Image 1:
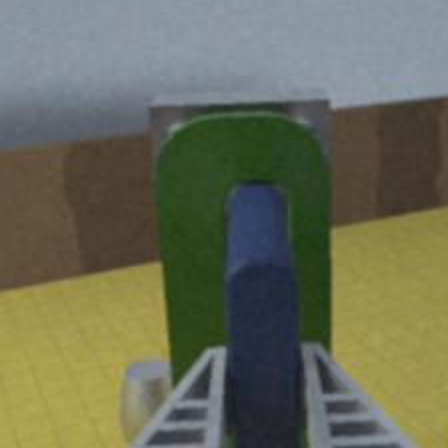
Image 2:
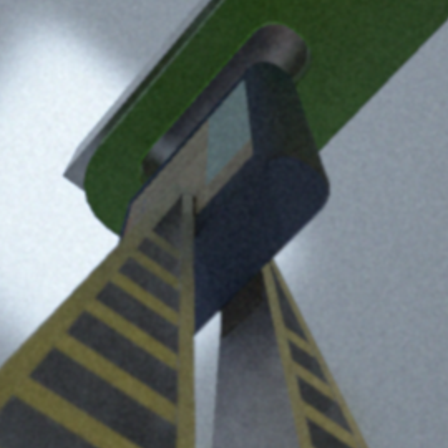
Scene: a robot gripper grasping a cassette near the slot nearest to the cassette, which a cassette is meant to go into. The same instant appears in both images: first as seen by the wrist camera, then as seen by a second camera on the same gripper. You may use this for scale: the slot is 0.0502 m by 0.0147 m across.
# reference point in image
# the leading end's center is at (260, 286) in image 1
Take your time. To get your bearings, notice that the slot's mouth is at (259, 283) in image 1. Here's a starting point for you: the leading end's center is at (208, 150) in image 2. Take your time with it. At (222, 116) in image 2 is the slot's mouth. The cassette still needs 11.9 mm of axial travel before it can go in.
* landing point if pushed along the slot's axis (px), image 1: (260, 266)
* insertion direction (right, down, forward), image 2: [0.01, -0.31, 0.95]
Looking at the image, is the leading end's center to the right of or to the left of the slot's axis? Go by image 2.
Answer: left
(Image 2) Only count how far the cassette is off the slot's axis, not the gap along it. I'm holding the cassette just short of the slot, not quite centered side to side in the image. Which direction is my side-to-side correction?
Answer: Rightward.
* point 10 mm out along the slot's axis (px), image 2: (222, 133)
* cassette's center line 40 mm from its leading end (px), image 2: (203, 259)
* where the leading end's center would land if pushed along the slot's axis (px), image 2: (209, 129)
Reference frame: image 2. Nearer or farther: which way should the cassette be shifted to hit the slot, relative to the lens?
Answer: Nearer
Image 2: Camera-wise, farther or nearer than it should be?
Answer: Farther
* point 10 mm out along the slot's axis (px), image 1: (260, 300)
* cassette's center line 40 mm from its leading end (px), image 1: (264, 377)
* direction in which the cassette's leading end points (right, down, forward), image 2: [0.01, -0.31, 0.95]
